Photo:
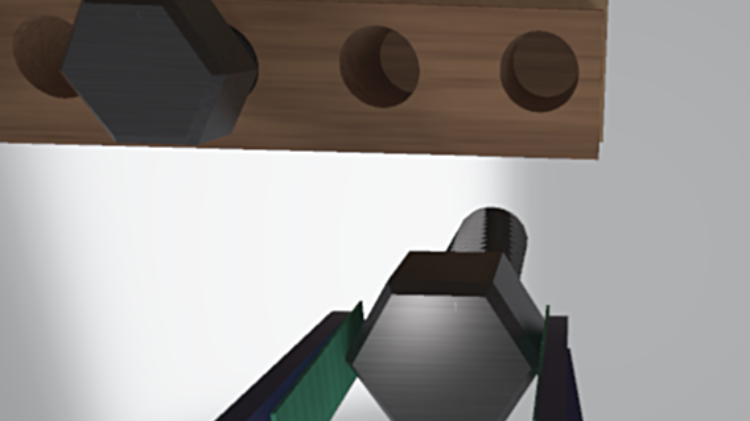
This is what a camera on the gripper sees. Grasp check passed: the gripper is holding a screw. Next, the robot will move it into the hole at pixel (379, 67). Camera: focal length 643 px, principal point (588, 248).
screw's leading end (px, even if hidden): (493, 239)
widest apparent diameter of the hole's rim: 86 px
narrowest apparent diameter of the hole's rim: 77 px
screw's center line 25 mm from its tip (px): (479, 273)
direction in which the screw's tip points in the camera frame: [-0.01, -0.34, 0.94]
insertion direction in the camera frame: [-0.01, -0.34, 0.94]
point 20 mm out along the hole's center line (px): (354, 74)
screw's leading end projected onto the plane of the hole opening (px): (495, 232)
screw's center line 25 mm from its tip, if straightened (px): (479, 273)
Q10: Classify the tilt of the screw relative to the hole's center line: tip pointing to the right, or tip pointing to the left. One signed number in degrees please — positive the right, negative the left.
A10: 0.0
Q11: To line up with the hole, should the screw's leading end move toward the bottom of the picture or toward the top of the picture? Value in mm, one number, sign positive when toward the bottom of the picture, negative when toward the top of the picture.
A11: -46
